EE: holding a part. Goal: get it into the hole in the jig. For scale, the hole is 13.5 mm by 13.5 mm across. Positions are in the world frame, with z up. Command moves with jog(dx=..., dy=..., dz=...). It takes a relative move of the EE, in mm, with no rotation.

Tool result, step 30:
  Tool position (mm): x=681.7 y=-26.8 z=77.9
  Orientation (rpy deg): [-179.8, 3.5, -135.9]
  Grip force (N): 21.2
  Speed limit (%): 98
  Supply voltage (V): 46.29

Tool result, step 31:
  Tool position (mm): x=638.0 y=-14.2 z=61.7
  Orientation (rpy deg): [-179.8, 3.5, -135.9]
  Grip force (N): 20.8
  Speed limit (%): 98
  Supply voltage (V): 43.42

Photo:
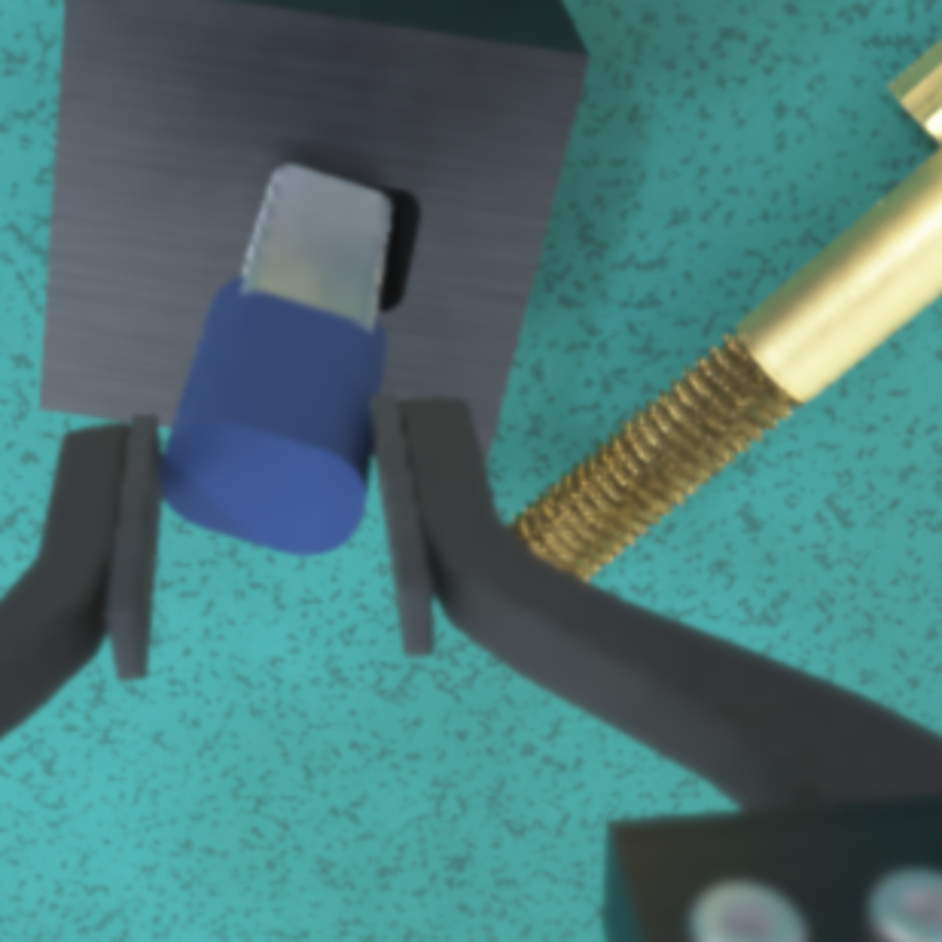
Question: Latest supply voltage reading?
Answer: 43.42 V
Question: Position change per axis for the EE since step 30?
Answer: x=-43.7 y=12.6 z=-16.2
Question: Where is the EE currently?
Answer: x=638.0 y=-14.2 z=61.7
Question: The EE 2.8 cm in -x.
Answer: jog(dx=-28.0, dy=0.0, dz=0.0)
